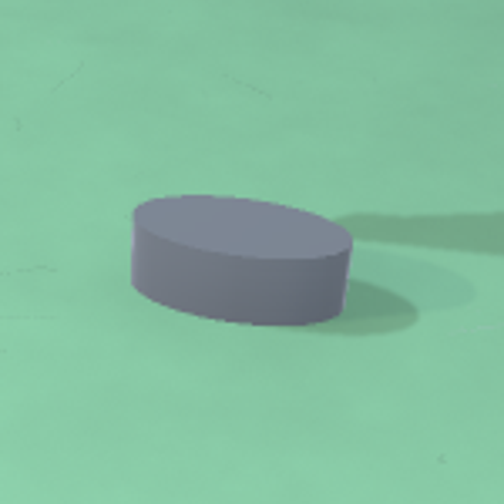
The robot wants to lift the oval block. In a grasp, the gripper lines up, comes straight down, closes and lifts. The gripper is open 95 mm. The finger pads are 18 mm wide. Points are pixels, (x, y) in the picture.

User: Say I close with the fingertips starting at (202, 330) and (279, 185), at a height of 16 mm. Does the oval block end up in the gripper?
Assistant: Yes
